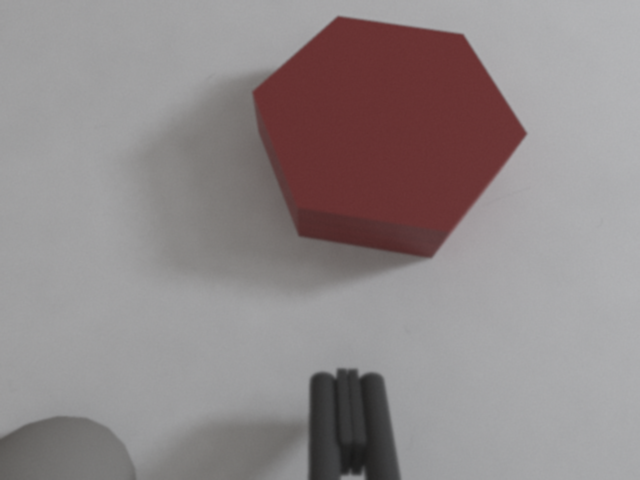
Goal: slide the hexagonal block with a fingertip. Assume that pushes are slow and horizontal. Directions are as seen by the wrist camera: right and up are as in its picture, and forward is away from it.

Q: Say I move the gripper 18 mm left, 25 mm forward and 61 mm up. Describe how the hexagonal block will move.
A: It slides, and turns clockwise by about 25° (seen from above).
